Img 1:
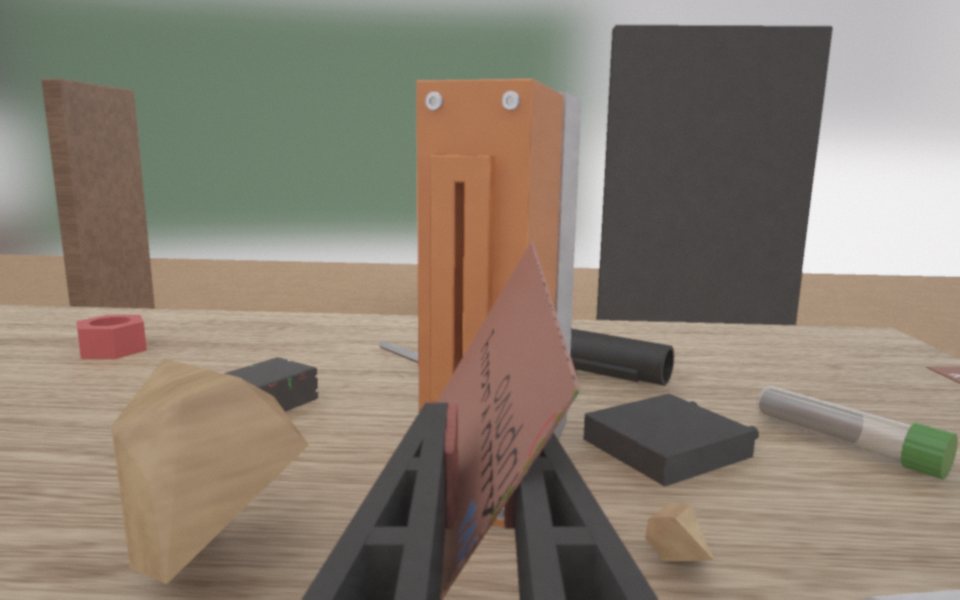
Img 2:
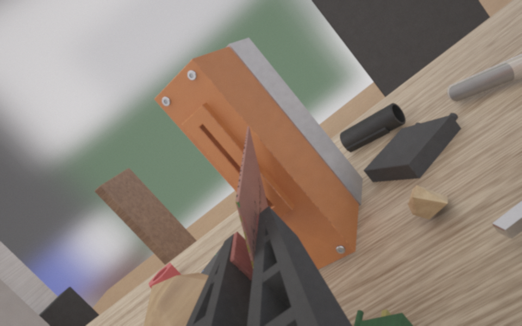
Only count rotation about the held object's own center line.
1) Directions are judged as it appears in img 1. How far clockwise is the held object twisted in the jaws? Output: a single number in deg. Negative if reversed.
29

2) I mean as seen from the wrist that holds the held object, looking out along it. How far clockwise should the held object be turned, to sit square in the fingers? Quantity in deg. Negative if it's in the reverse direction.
-29

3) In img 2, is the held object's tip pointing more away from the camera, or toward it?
away

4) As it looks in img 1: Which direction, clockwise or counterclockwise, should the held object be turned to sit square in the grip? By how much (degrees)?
counterclockwise, 29°

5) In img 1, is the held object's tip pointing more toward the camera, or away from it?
away
